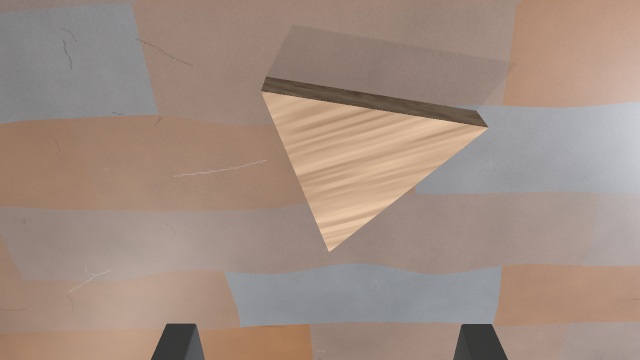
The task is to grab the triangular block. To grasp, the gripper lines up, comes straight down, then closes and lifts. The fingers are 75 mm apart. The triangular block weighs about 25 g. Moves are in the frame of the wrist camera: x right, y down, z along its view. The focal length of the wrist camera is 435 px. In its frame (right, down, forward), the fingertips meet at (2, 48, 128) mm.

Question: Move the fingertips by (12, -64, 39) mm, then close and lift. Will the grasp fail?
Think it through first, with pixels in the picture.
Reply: Open fingertips: (259, 139) and (455, 138)
Their height above the table: 7 mm
Way in: a finger hits the triangular block at (466, 126).
Answer: Yes

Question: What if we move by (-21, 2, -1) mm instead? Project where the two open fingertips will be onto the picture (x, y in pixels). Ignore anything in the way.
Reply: (129, 352) and (386, 352)

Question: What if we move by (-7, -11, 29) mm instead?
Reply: (202, 282) and (411, 282)
